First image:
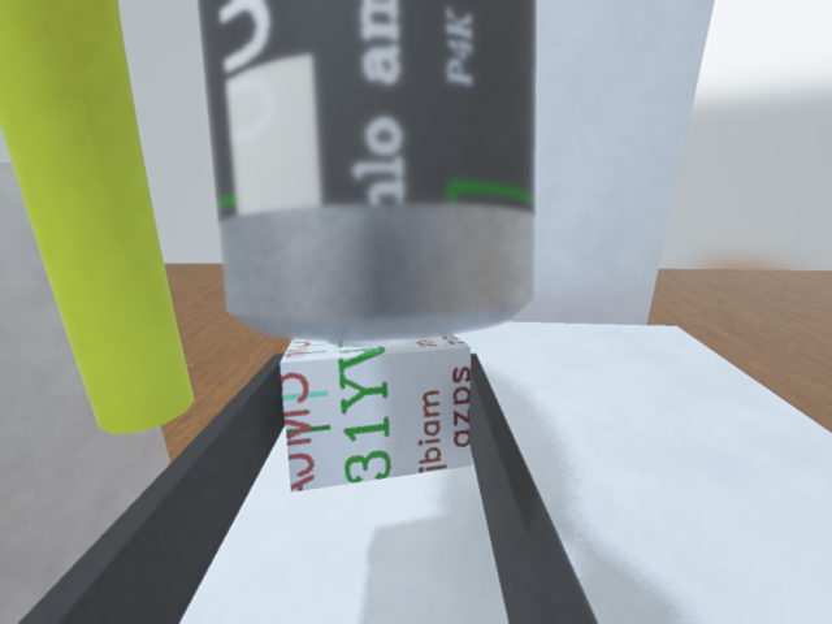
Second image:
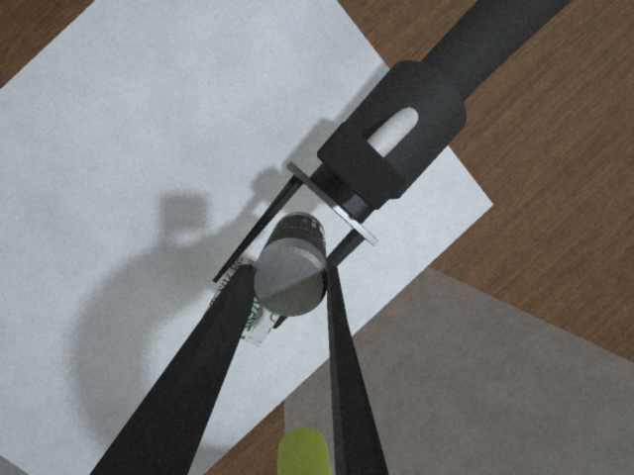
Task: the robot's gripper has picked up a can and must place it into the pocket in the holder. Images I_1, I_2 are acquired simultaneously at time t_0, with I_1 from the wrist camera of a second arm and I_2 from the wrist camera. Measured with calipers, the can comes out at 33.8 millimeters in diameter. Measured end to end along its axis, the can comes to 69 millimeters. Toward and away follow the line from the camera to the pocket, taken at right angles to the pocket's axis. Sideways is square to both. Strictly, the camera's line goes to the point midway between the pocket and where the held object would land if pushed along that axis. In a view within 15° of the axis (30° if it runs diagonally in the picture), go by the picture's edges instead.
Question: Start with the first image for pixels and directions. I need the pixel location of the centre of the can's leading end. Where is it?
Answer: (385, 314)
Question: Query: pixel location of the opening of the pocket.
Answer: (380, 333)
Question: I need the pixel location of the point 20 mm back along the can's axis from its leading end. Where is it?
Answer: (377, 139)
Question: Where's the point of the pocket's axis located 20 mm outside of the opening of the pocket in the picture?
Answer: (377, 275)
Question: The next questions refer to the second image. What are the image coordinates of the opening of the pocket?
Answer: (240, 310)
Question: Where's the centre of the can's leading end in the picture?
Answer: (299, 236)
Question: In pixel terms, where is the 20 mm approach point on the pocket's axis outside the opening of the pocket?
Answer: (233, 325)
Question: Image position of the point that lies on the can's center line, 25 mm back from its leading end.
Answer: (296, 249)
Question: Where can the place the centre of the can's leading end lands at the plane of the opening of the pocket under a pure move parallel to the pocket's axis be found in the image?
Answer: (301, 228)
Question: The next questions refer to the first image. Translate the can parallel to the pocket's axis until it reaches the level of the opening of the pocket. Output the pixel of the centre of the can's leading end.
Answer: (391, 459)
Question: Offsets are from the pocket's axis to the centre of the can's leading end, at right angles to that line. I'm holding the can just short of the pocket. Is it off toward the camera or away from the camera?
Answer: It's off toward the camera.
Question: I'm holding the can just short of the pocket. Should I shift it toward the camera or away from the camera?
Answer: I should shift it away from the camera.
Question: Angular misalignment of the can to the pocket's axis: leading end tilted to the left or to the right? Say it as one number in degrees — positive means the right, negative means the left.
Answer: -0.2
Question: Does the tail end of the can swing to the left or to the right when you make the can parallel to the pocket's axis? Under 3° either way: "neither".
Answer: neither
